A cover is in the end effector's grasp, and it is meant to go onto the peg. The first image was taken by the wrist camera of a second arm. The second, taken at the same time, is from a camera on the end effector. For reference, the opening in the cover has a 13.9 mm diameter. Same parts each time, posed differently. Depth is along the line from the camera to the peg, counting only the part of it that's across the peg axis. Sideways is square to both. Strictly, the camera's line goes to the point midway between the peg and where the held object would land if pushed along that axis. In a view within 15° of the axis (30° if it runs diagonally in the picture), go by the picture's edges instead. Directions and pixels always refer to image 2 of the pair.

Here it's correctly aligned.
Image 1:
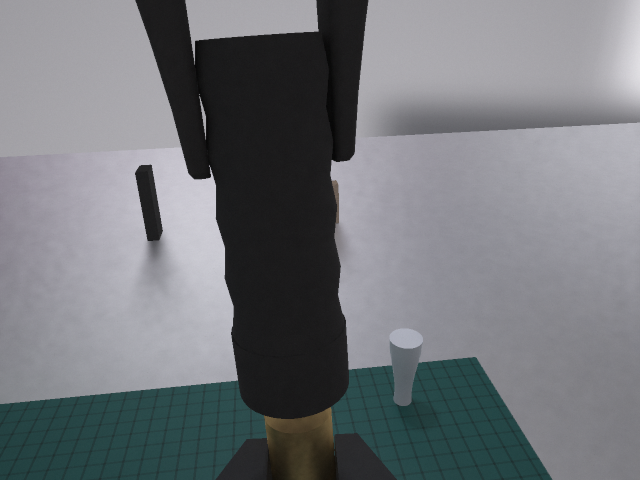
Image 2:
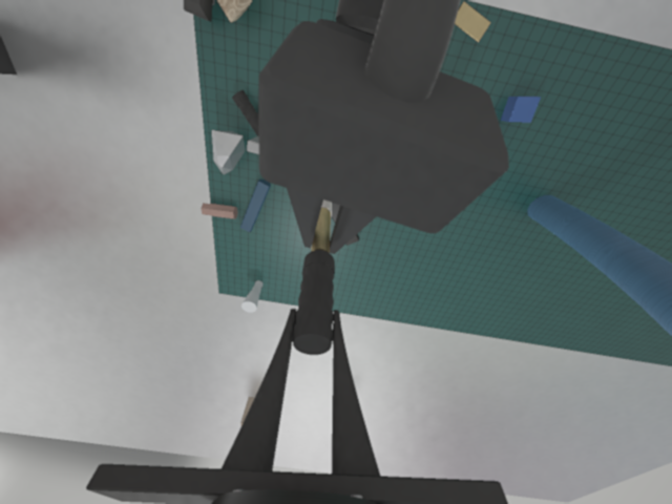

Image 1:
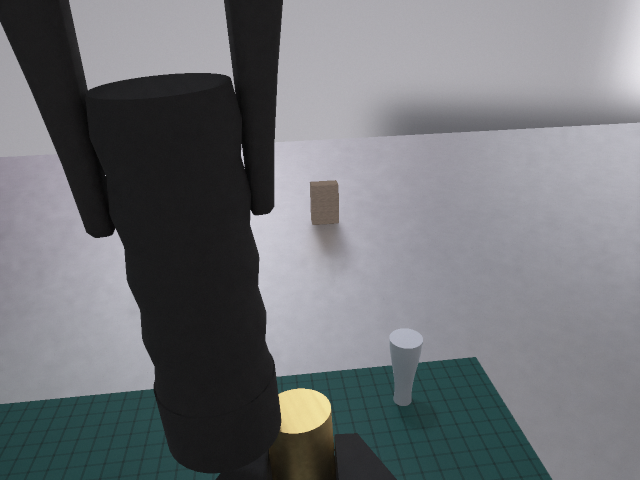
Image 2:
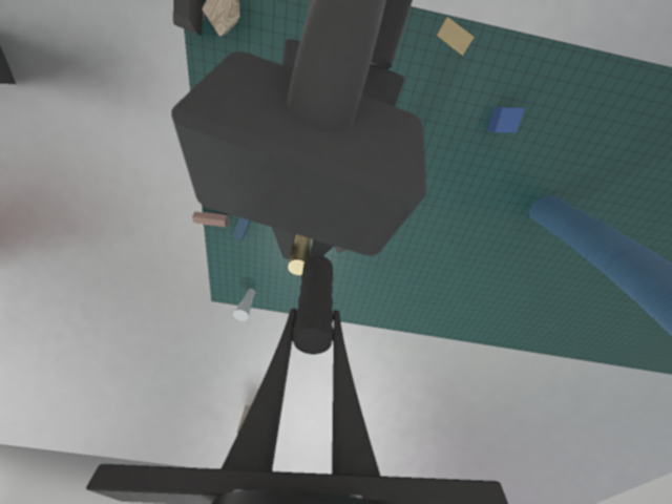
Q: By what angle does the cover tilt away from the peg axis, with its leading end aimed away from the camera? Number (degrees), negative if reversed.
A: 6
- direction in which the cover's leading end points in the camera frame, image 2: [0.01, -0.52, 0.85]

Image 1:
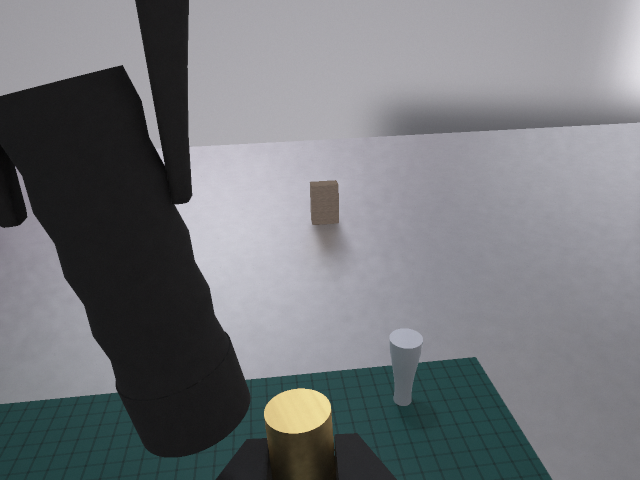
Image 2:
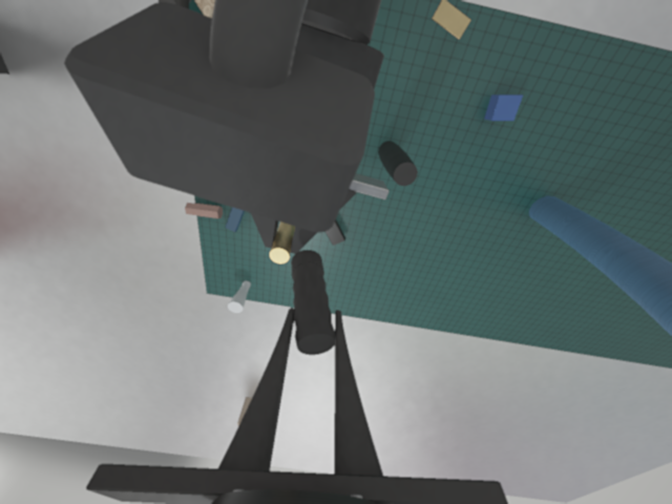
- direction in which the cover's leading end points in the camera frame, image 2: [-0.14, -0.62, 0.77]

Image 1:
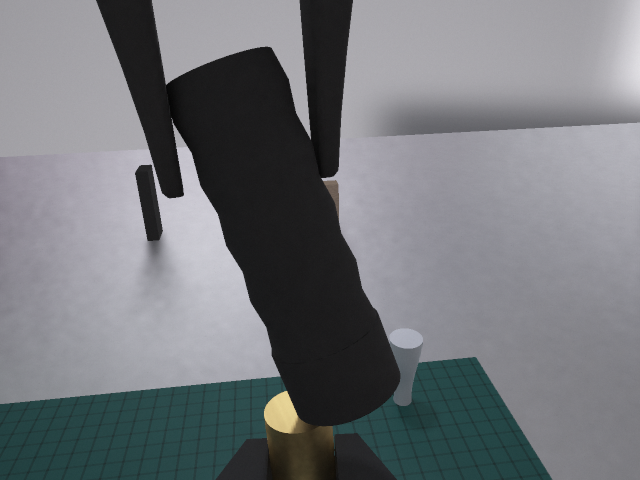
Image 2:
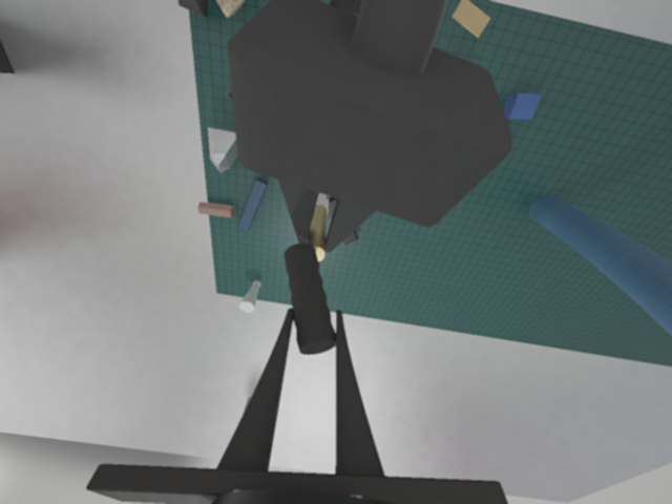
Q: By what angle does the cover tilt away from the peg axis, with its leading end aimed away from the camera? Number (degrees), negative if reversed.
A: -9
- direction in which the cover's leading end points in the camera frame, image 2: [-0.21, -0.75, 0.63]

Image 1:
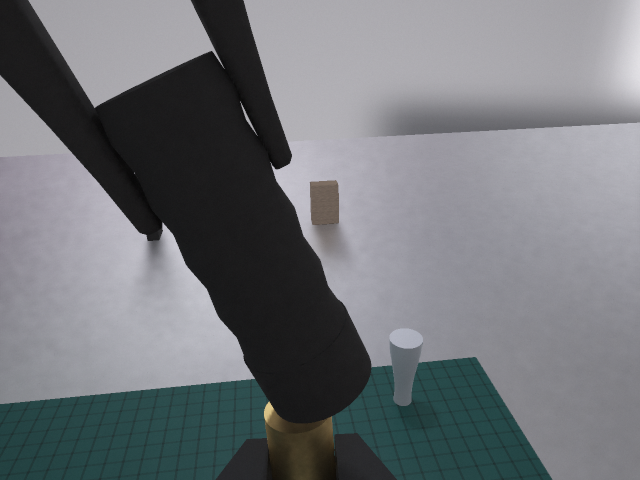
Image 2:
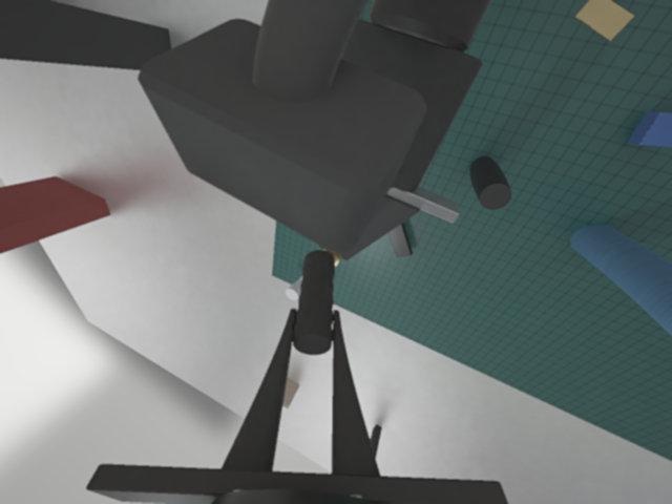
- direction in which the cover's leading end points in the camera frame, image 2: [0.03, -0.62, 0.78]
